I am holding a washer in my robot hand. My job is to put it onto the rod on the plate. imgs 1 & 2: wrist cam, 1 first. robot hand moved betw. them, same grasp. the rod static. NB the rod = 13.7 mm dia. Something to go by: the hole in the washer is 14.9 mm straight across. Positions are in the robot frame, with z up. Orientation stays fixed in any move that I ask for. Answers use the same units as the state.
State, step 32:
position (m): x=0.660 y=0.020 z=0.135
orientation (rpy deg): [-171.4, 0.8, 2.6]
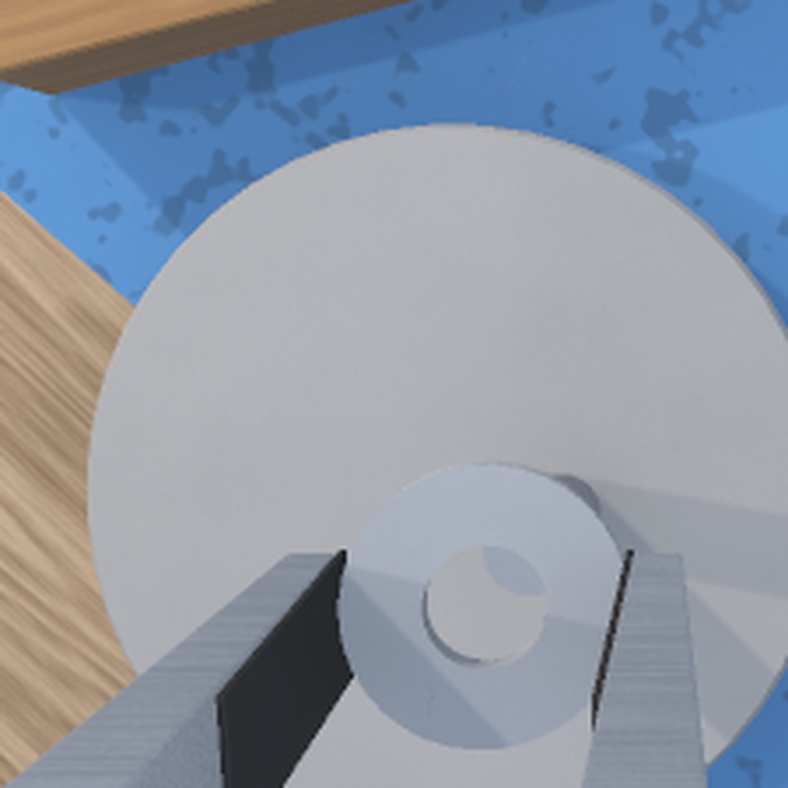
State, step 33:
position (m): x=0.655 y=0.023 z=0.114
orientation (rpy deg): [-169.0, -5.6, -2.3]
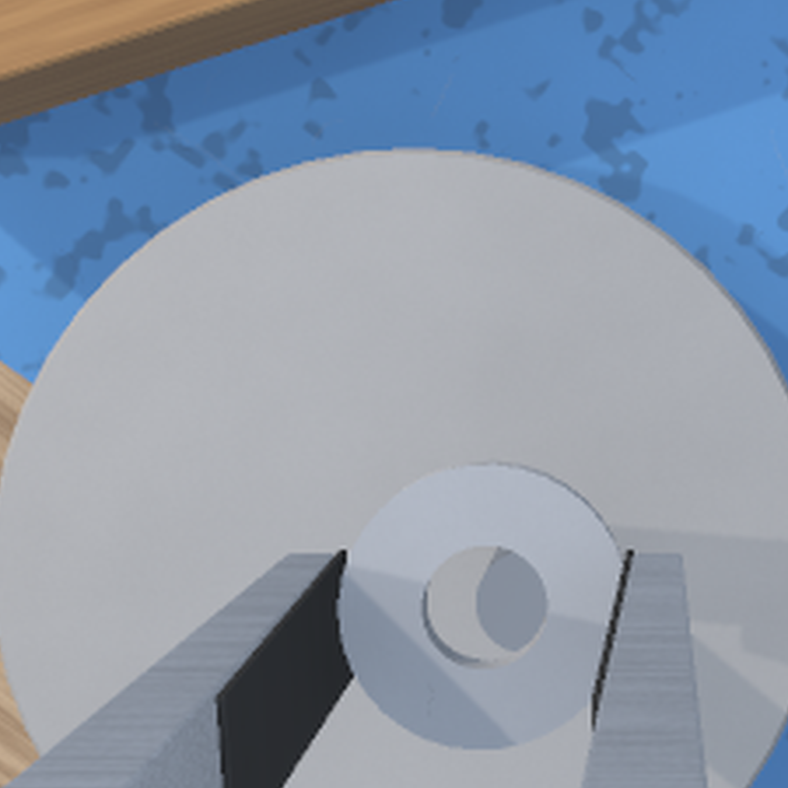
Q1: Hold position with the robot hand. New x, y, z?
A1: x=0.655 y=0.023 z=0.114
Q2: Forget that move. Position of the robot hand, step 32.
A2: x=0.660 y=0.020 z=0.135
